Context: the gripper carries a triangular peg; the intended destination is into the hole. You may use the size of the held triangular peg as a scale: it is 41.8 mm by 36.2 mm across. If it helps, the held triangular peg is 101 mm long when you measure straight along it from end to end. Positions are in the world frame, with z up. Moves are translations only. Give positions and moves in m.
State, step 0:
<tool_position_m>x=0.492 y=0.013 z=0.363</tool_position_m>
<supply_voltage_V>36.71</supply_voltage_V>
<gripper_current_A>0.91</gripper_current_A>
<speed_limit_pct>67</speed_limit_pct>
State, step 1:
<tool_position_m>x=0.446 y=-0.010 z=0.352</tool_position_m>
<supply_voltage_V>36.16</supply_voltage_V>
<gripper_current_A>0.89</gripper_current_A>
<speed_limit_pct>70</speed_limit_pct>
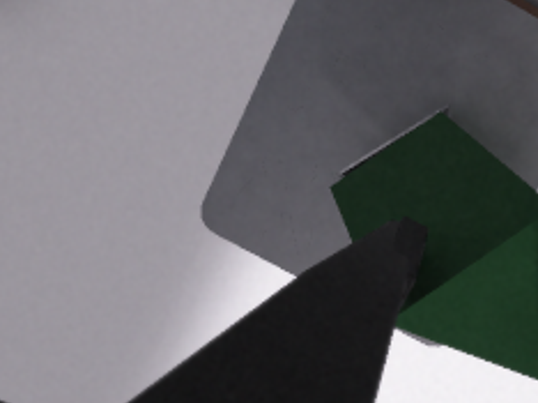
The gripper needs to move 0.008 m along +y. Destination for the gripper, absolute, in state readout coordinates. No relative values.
x=0.446 y=-0.002 z=0.352

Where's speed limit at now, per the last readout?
70%

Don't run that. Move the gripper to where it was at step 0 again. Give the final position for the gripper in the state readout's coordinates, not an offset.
x=0.492 y=0.013 z=0.363
